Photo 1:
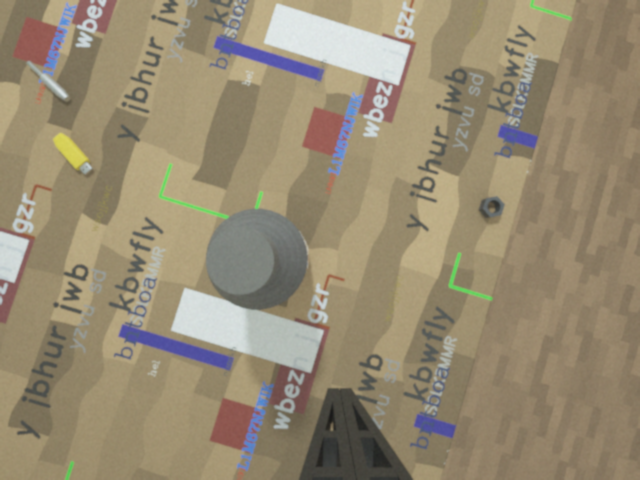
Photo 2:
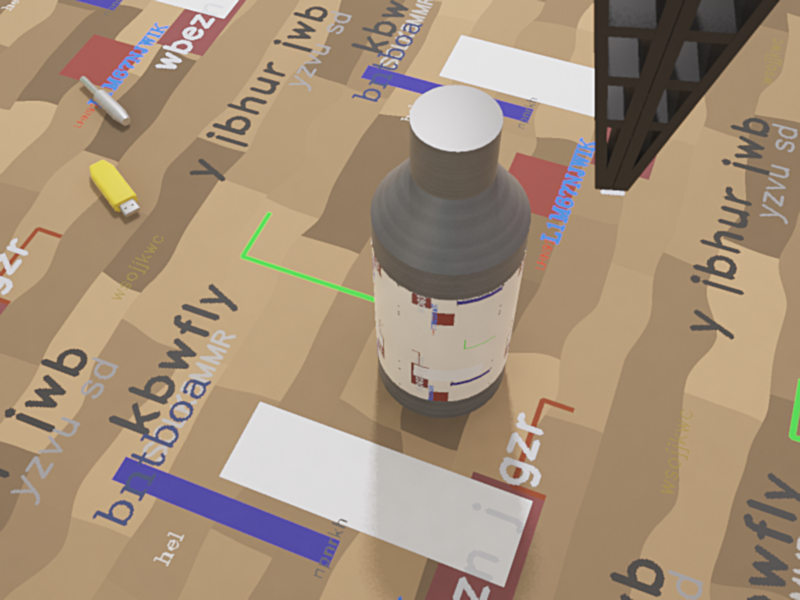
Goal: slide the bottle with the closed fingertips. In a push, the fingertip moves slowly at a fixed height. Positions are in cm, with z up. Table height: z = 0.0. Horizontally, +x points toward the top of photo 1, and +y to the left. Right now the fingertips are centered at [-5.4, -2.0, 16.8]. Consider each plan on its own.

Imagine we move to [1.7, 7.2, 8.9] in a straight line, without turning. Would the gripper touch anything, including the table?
Yes

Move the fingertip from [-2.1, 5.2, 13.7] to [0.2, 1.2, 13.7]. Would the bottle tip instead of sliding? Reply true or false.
true

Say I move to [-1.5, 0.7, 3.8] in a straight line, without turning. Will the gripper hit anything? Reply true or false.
true

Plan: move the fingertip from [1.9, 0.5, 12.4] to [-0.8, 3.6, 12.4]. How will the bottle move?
It starts to tip over.

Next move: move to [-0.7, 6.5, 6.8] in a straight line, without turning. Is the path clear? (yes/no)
no

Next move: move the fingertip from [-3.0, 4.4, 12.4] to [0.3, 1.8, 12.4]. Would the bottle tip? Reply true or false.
true

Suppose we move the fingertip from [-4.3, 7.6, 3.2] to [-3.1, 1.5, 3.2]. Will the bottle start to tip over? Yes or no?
No
